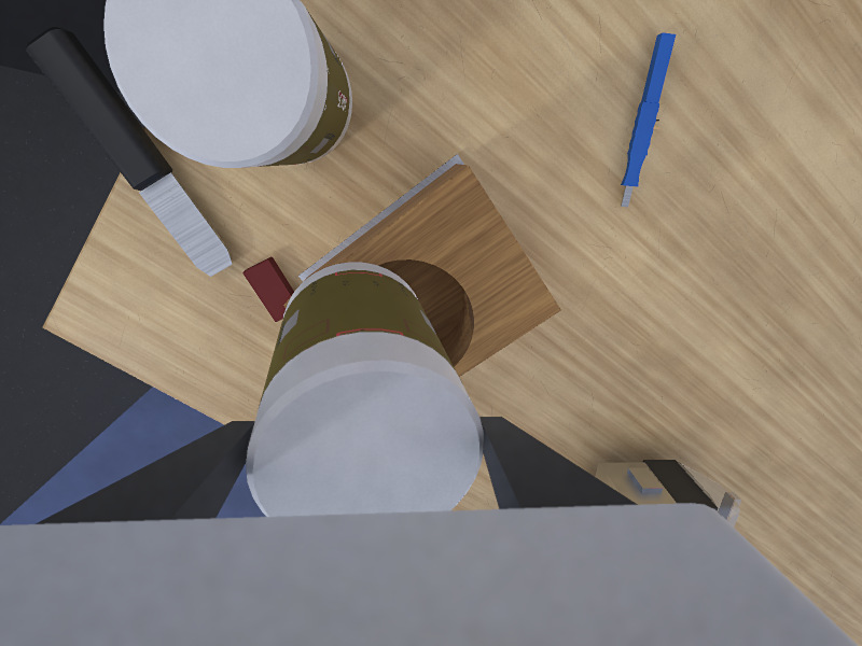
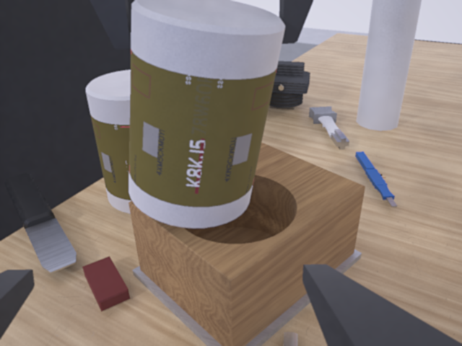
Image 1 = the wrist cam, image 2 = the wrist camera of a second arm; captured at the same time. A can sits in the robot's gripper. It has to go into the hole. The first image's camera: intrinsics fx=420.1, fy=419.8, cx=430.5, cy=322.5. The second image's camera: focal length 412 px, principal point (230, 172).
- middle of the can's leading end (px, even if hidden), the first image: (355, 327)
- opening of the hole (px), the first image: (407, 326)
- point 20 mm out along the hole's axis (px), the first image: (407, 342)
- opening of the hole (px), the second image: (235, 204)
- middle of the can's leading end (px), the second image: (190, 192)
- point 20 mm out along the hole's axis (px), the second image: (235, 172)
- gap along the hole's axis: 8.5 mm
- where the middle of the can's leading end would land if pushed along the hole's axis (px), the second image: (191, 204)
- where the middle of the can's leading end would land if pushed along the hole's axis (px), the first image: (357, 321)

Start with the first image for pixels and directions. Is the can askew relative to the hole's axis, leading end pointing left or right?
left

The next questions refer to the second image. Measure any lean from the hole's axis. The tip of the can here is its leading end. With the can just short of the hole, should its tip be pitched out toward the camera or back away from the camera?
Out toward the camera
